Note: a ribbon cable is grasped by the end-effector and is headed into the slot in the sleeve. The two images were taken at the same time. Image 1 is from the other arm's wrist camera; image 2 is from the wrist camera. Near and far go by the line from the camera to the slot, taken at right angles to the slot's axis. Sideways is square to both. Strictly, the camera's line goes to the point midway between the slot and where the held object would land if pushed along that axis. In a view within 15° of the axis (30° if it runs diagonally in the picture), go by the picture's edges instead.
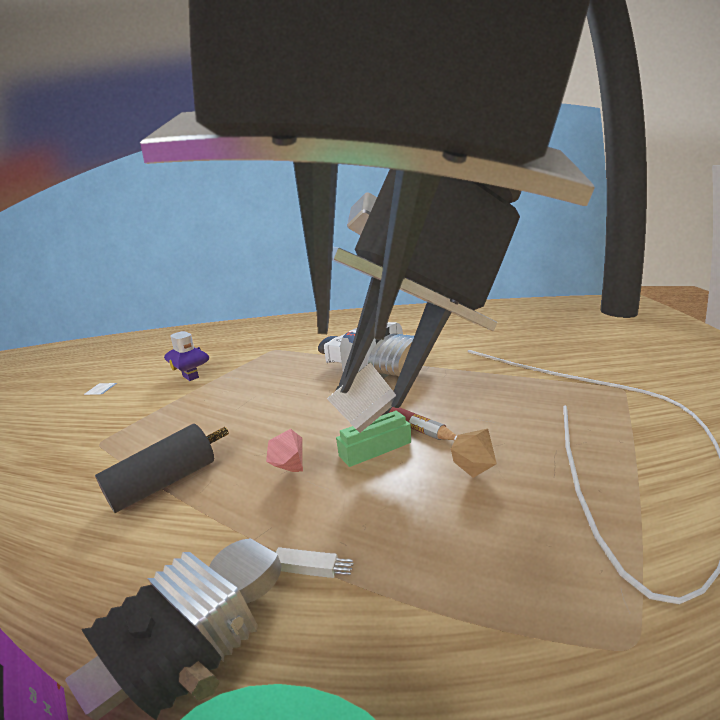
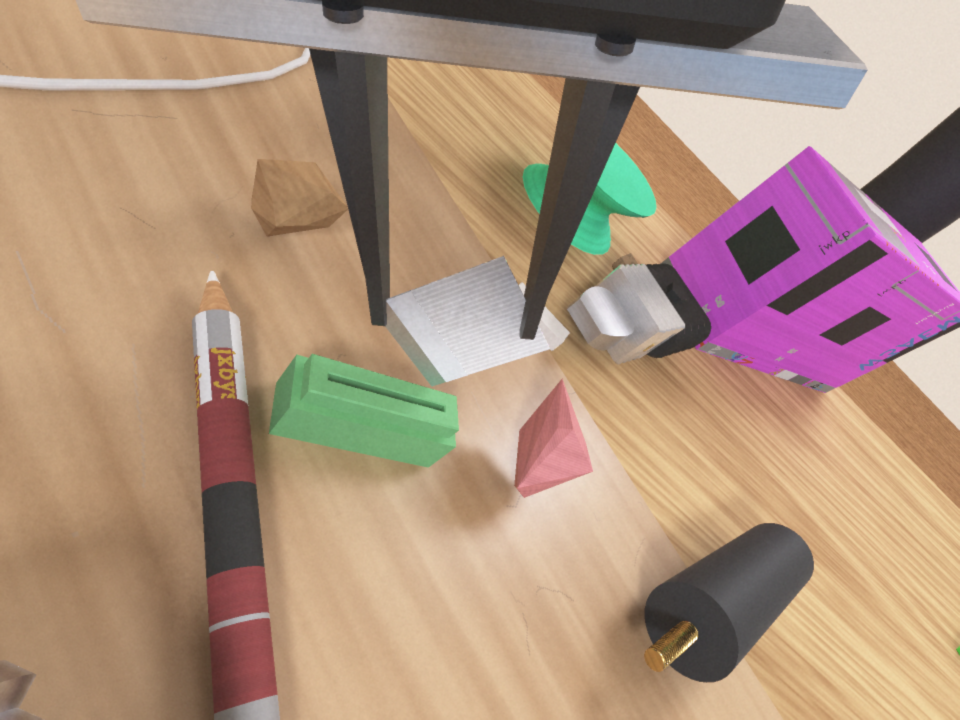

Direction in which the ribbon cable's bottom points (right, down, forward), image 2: [-0.92, 0.29, 0.27]
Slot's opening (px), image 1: (372, 423)
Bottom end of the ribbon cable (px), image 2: (403, 348)

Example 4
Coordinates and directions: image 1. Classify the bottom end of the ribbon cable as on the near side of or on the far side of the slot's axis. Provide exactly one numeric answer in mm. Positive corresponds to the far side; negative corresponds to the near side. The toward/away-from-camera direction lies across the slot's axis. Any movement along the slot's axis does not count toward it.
-6.4

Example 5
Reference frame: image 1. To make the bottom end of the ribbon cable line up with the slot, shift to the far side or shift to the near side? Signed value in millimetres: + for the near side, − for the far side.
-6.4
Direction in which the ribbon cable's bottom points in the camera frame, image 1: [0.53, 0.67, 0.52]

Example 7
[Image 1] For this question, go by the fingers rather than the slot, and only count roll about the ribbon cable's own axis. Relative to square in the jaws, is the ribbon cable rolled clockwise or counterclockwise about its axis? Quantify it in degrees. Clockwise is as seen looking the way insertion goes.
6 degrees counterclockwise
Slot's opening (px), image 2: (390, 393)
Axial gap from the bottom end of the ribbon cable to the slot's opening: 7.7 mm
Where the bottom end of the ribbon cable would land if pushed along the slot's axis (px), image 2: (387, 365)

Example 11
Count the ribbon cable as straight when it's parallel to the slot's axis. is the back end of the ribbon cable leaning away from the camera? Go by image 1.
no
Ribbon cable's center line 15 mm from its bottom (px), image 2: (461, 329)
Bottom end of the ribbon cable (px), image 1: (379, 416)
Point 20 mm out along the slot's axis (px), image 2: (435, 348)
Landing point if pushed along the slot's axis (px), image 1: (380, 428)
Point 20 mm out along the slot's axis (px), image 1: (369, 392)

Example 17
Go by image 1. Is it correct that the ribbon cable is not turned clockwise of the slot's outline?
No

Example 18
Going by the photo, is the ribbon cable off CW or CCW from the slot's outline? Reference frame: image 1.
It's off 9° CW.
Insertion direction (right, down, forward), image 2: [-0.58, 0.51, 0.64]

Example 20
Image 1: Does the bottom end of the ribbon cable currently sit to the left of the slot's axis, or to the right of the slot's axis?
Right
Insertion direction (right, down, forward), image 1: [0.09, 0.93, 0.34]
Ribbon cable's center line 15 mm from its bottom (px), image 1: (365, 399)

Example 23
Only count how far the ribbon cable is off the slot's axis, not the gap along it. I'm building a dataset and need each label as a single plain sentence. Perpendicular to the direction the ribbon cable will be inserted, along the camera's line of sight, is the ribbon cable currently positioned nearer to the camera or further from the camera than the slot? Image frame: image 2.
It is positioned further from the camera.

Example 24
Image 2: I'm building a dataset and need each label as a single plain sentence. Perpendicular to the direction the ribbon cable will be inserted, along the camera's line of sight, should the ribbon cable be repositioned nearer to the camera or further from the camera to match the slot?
It should be repositioned nearer to the camera.
